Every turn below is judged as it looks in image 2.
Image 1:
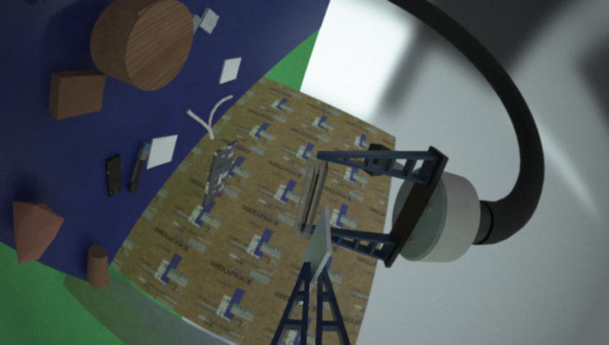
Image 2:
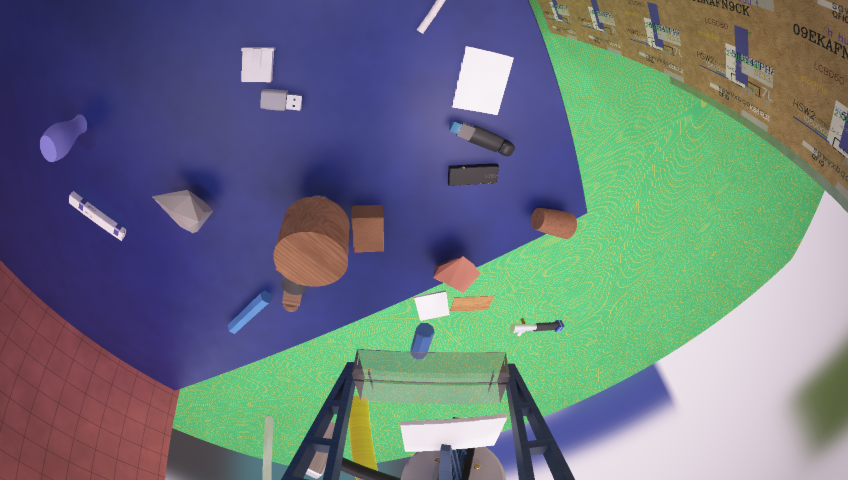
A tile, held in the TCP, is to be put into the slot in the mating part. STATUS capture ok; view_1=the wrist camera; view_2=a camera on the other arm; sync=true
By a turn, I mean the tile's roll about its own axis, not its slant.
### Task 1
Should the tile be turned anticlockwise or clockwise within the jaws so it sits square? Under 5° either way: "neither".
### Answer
clockwise
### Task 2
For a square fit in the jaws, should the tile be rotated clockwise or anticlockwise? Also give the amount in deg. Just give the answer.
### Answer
clockwise, 17°
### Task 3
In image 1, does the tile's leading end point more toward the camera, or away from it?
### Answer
away
